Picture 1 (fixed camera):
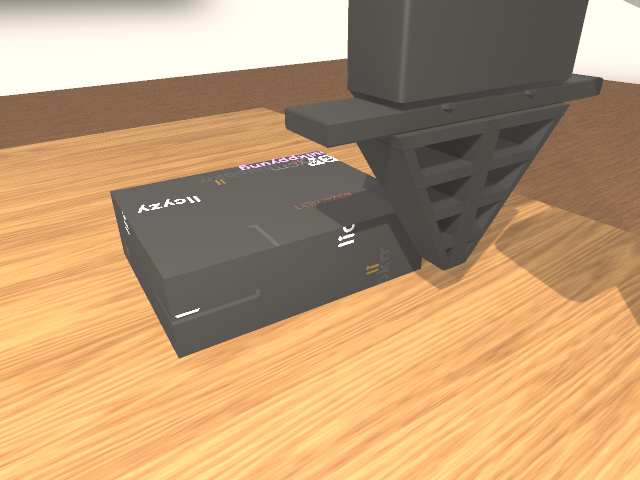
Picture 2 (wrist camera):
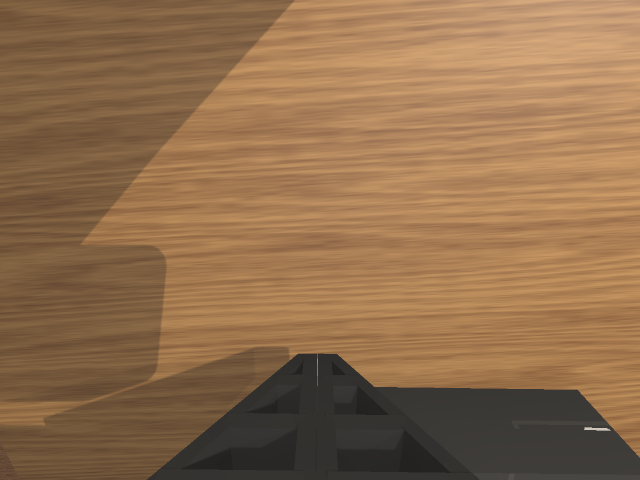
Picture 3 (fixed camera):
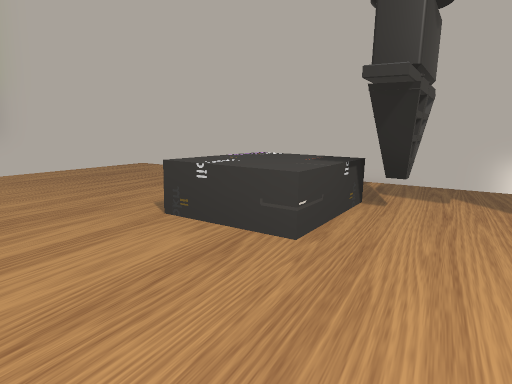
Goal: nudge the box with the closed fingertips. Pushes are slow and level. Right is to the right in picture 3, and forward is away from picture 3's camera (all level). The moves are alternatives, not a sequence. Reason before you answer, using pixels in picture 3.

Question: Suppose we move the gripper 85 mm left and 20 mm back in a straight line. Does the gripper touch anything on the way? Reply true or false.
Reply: Path of the gripper's tip: (397, 177) to (259, 179)
Height above the table: 21 mm to 21 mm
After 25 mm, a finger hits the box at (344, 162).
Answer: true

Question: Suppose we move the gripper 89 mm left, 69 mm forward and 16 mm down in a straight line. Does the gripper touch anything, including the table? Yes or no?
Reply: Path of the gripper's tip: (397, 177) to (253, 183)
Height above the table: 21 mm to 5 mm
After 18 mm, a finger hits the box at (354, 160).
Answer: Yes

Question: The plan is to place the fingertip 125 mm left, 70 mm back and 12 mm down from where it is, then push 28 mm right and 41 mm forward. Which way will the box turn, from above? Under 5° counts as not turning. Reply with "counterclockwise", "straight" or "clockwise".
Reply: Center of mass: (273, 183)
Path: (166, 222) to (236, 203)
The line of the push goes through the center of mass.
That leaves almost no lever to turn it.
Answer: straight

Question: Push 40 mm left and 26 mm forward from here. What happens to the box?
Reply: Center of mass: (273, 183)
Path: (397, 177) to (324, 171)
Looking along the push, its line passes 38 mm right of the center of mass.
Pushing on the right turns it counterclockwise.
Answer: It slides, and turns counterclockwise by about 20° (seen from above).

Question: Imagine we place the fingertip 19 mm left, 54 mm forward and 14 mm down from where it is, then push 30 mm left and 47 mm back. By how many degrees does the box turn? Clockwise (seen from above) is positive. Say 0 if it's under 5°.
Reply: Center of mass: (273, 183)
Path: (344, 185) to (316, 195)
Looking along the push, its line passes 21 mm left of the center of mass.
Pushing on the left turns it clockwise.
Answer: 14
